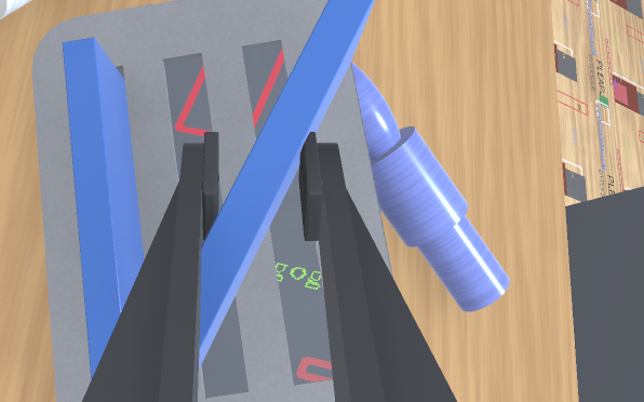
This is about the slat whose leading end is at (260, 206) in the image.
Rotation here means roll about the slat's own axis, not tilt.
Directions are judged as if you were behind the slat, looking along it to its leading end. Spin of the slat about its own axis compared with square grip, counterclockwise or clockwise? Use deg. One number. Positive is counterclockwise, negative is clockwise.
-27.0
